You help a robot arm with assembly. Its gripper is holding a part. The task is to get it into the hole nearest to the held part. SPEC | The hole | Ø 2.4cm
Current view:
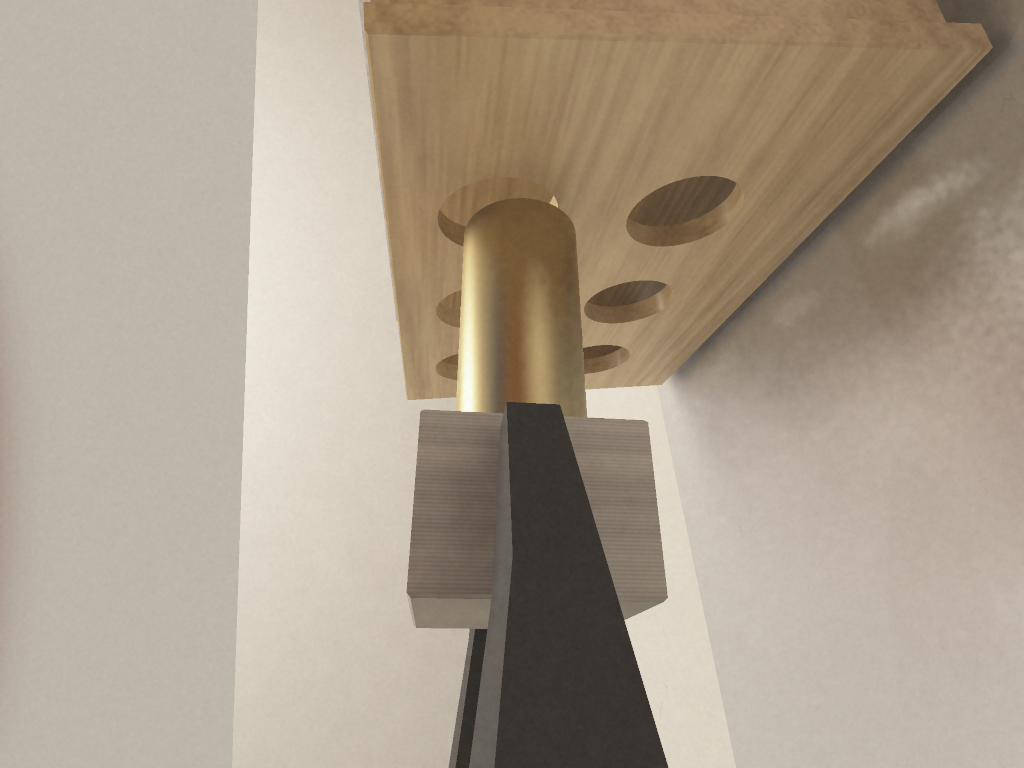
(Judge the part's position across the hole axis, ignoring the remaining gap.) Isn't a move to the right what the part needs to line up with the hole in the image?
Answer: No

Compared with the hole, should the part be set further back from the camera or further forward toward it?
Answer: Further forward

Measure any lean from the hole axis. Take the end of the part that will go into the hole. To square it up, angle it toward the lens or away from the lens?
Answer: Toward the lens

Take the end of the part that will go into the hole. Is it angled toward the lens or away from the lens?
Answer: Away from the lens

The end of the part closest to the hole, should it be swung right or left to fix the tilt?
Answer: It should be swung left.

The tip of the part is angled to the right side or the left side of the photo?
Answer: It is angled to the right side.
